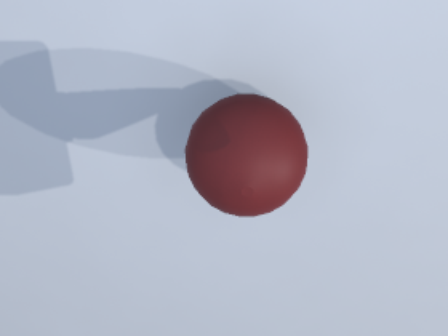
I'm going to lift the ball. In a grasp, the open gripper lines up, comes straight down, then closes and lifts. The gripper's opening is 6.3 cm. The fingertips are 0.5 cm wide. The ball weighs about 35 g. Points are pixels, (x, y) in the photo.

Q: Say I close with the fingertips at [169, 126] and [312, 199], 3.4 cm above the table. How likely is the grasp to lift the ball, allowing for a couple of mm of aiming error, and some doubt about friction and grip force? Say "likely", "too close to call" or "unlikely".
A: too close to call
